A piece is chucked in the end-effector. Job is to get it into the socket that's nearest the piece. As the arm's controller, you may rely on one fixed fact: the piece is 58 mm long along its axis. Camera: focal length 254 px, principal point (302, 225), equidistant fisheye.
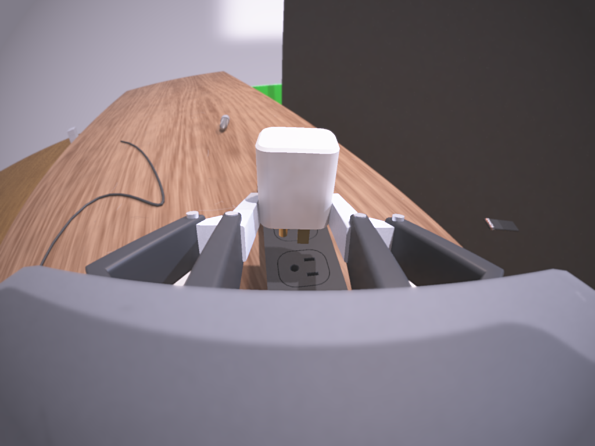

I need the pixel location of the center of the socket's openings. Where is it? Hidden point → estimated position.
(303, 267)

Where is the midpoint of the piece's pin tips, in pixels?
(293, 235)

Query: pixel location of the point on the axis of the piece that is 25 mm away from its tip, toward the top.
(294, 199)

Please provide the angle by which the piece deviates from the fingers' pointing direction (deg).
68.1

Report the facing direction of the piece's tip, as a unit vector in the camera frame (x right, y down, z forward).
[-0.05, 0.76, 0.65]

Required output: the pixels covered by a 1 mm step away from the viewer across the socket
1.2

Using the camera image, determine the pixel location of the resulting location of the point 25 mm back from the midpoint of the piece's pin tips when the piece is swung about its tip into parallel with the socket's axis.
(294, 199)

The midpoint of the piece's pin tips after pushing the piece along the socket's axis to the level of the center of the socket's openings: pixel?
(292, 268)

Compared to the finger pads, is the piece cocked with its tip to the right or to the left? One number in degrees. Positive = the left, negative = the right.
0.7

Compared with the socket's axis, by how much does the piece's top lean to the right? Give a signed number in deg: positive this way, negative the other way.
0.6

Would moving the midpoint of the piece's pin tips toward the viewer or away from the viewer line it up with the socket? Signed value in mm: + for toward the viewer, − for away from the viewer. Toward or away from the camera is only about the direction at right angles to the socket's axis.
-2

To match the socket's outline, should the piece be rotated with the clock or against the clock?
against

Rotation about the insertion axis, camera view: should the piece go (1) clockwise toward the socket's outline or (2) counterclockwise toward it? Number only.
2
